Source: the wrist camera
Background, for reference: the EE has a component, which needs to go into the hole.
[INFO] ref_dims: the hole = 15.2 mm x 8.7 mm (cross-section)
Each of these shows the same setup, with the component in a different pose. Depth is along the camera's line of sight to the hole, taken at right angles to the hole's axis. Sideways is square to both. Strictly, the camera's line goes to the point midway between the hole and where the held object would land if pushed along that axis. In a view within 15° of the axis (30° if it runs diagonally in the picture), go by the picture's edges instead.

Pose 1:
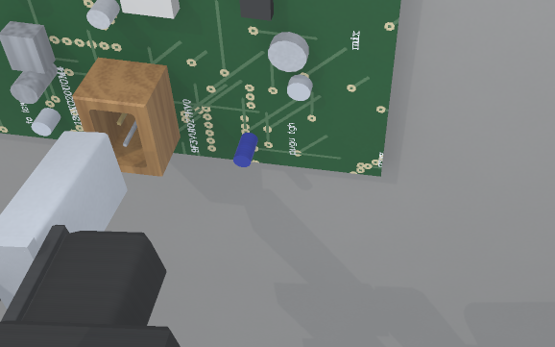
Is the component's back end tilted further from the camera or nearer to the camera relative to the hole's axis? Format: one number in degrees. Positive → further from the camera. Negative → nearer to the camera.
-4

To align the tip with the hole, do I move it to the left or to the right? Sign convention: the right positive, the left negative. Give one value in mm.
1.6

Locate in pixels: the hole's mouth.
(119, 139)

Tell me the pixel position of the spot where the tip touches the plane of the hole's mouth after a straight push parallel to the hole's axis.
(110, 137)

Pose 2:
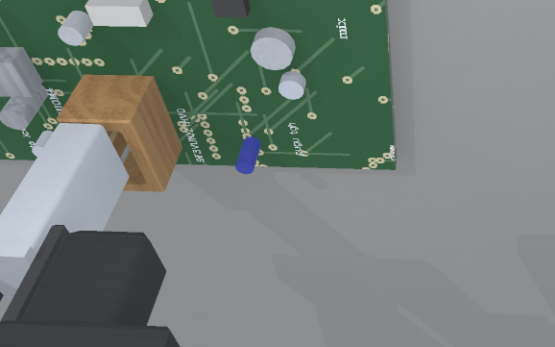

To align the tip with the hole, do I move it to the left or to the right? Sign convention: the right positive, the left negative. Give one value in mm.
3.3

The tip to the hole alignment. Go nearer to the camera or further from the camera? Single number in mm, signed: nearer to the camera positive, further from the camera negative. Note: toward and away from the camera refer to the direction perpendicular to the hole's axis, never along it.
-0.6

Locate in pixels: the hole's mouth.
(112, 158)

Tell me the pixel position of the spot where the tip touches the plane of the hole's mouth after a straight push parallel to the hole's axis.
(96, 149)
